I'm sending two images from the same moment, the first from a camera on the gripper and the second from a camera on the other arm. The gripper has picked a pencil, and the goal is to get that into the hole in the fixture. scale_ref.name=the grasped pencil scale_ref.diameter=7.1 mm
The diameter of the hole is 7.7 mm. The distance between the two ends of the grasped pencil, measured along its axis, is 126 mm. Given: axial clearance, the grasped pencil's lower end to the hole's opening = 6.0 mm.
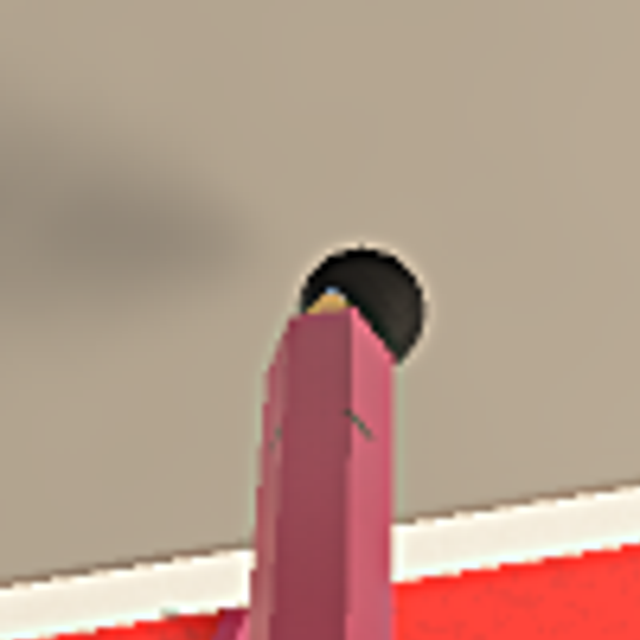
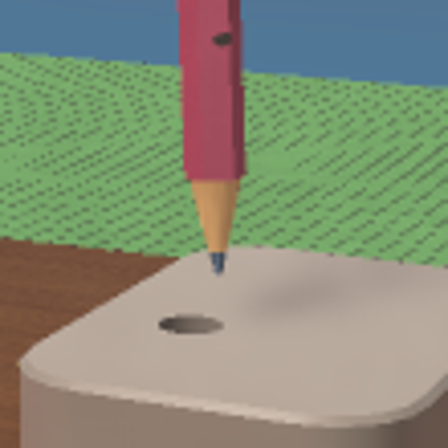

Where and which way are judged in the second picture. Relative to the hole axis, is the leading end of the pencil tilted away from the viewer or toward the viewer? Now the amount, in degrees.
3.4° toward
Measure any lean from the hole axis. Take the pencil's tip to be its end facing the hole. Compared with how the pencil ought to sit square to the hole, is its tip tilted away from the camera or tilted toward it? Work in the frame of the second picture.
Toward it
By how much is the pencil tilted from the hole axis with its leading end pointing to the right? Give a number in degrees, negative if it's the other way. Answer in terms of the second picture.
3.1
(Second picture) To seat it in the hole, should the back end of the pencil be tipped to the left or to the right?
right
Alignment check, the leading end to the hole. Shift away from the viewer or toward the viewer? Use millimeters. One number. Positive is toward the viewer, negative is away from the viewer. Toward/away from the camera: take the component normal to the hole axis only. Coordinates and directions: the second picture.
0.2
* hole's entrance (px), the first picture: [361, 312]
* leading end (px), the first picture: [332, 295]
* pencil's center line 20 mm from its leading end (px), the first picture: [327, 422]
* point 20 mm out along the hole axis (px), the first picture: [367, 408]
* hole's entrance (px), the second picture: [190, 324]
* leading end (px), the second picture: [218, 275]
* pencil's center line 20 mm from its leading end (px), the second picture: [212, 103]
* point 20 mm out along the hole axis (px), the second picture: [193, 157]
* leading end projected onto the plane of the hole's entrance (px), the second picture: [217, 324]
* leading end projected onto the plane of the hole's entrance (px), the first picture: [331, 268]
